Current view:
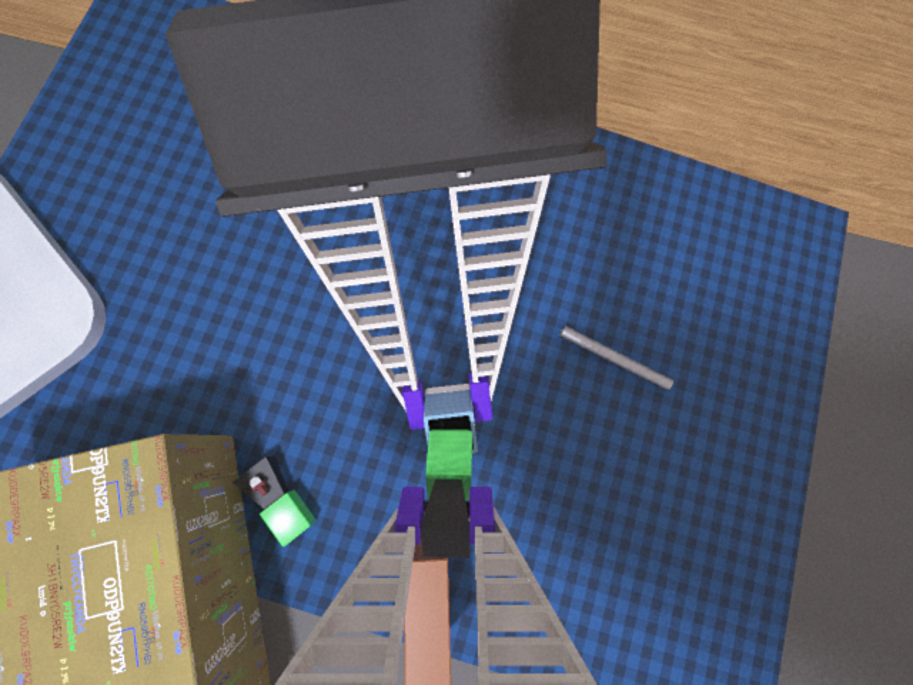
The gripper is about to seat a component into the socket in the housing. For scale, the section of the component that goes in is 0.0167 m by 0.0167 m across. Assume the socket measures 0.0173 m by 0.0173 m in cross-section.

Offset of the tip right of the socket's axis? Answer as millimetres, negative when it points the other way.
0
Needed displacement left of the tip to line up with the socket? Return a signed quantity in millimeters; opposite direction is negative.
0
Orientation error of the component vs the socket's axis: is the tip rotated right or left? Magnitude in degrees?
Right, 4 degrees
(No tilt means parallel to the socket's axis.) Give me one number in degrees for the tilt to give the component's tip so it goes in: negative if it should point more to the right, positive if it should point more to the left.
+4°
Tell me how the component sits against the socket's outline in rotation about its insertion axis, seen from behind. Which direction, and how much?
Clockwise, 6 degrees
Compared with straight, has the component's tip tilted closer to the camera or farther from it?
Closer to the camera.
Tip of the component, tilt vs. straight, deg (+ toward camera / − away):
19°
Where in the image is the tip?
(451, 442)
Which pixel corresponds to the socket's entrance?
(451, 435)
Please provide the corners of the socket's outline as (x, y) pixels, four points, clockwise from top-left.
(427, 419), (469, 414), (474, 450), (432, 455)
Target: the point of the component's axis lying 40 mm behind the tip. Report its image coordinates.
(446, 538)
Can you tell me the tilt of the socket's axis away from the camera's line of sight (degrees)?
34 degrees
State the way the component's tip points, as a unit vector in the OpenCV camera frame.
[0.03, -0.66, 0.75]
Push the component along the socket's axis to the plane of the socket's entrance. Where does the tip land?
(451, 435)
